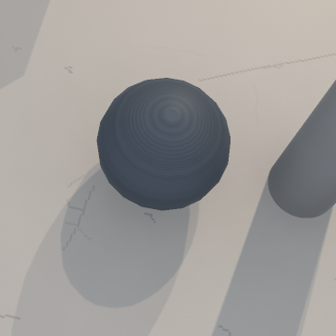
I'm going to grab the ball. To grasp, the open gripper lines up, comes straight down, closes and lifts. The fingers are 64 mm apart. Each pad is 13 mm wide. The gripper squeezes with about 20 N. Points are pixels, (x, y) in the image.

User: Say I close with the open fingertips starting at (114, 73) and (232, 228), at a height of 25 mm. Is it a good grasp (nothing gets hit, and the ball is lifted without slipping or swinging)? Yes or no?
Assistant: Yes
